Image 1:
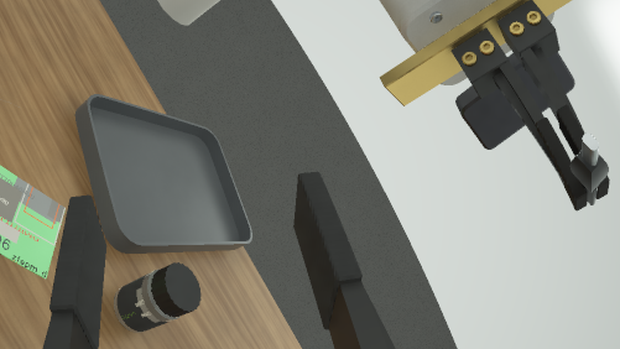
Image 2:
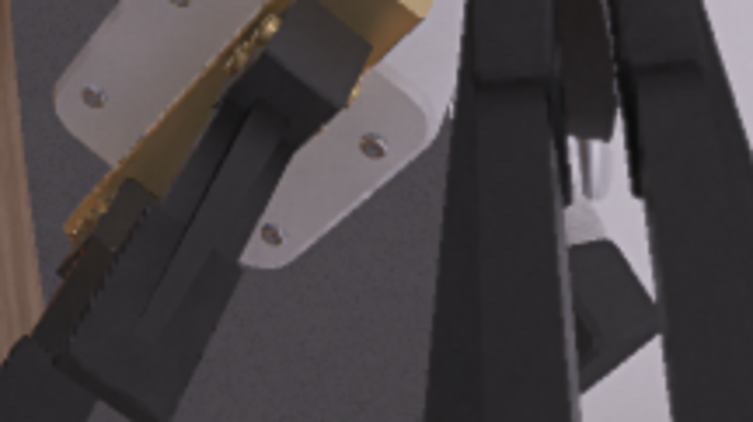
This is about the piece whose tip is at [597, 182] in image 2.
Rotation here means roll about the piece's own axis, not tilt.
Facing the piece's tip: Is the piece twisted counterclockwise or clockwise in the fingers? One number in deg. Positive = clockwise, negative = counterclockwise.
-17
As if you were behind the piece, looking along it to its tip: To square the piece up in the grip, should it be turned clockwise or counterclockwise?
Counterclockwise
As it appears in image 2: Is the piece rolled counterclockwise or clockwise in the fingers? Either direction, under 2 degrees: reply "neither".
Clockwise
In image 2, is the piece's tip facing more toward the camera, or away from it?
Away
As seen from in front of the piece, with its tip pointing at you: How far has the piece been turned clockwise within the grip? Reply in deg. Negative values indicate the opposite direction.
-17
